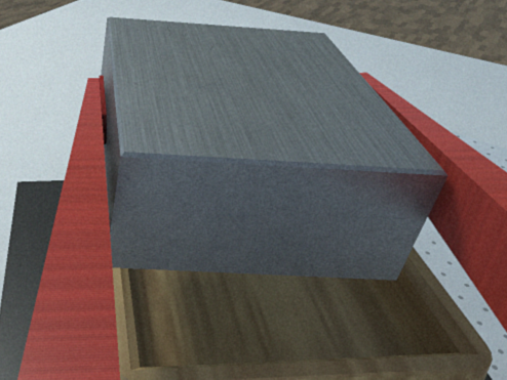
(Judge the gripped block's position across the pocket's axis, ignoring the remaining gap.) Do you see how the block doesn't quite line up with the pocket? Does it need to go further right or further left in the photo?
It needs to go further right.

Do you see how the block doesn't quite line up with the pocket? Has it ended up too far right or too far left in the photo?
It's ended up too far left.

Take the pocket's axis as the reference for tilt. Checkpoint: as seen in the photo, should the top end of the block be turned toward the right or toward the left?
left

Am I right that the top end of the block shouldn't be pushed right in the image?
Yes
